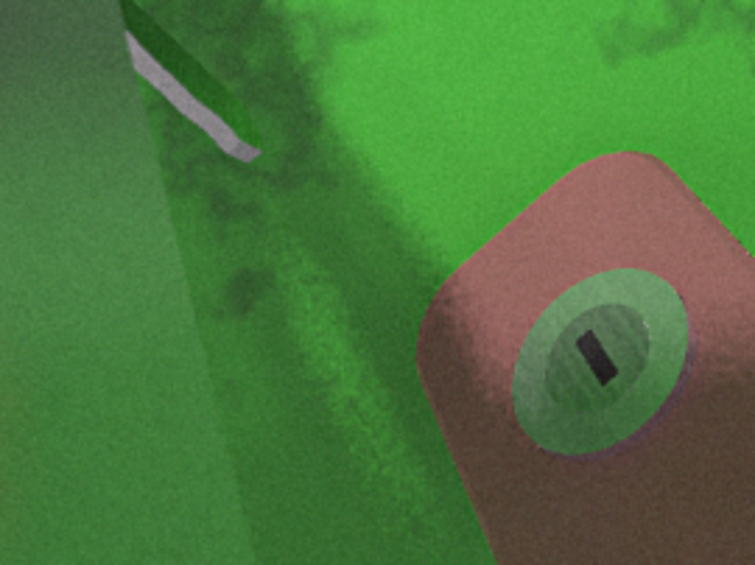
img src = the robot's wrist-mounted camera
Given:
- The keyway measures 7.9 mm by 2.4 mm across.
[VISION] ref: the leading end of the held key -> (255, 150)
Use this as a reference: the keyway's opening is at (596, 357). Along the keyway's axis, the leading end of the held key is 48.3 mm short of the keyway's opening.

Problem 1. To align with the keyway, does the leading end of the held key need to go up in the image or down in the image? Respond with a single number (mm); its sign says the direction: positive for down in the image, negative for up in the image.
-8.5
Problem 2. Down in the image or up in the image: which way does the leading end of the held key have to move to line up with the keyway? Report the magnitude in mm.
Up, 8.5 mm
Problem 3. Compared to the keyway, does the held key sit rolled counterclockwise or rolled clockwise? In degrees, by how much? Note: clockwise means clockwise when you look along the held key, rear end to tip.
Clockwise, 12°
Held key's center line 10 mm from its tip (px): (184, 85)
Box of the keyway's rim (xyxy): [574, 328, 619, 387]
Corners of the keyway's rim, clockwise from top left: (574, 342), (590, 328), (619, 373), (602, 387)
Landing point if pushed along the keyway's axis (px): (552, 423)
